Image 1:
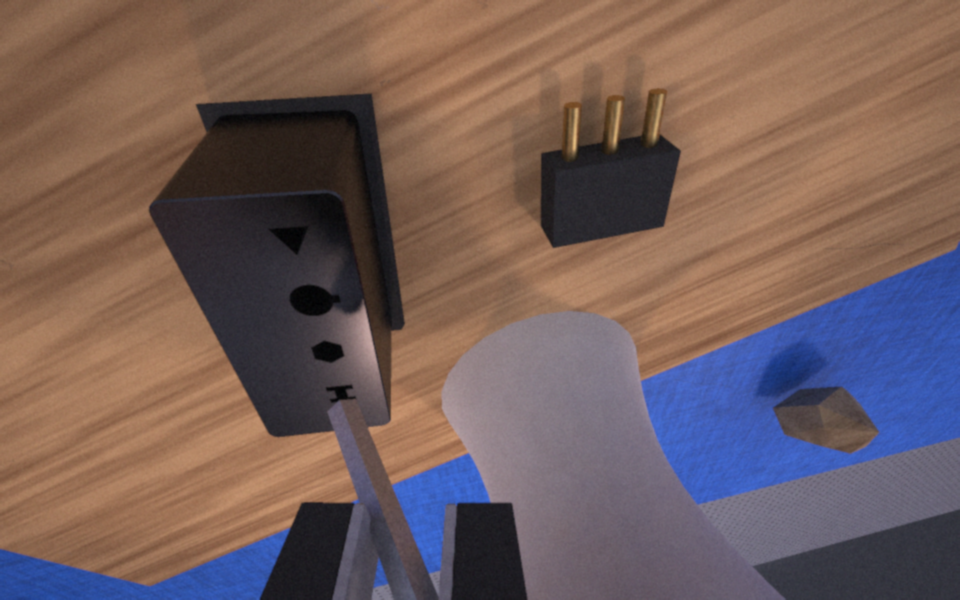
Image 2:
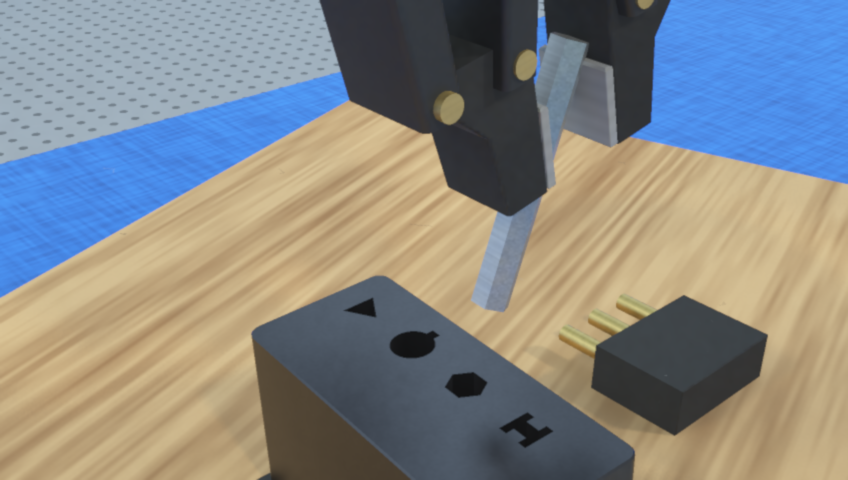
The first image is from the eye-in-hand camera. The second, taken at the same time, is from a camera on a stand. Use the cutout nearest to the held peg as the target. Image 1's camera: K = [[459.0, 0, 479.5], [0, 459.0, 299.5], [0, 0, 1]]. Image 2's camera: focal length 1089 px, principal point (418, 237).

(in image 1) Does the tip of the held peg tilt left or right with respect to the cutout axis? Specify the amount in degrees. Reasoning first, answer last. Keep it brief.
Tip at (343, 409)
30 mm back along its center line: (393, 538)
If it were straight, that would be at (328, 559)
The difference has a component of 62.3 px right
At about 5.99 px/mm, that's 62.3 / 5.99 = 10.4 mm
Its rear end leans asin(10.4 / 30) = 20° that way, so its tip points left
Answer: left, 20°
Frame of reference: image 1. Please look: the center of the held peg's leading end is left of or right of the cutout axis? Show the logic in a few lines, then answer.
Tip at (343, 409), cutout at (328, 352)
Gap along the axis ≈ 16.6 mm
Pushed straight in, it lands at (349, 352)
Its miss has a component of 21.5 px right
Scale that way ≈ 4.31 px/mm
Offset = 21.5 / 4.31 = 5.0 mm
Answer: right
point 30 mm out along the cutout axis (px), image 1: (310, 467)
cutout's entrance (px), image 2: (466, 384)
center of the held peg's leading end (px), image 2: (489, 303)
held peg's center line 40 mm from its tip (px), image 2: (554, 90)
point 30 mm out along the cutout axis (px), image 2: (464, 247)
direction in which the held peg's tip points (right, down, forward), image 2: [-0.26, 0.92, 0.30]
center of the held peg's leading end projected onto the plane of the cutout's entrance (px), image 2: (489, 376)
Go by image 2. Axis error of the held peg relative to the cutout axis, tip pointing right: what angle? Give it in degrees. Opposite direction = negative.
-16
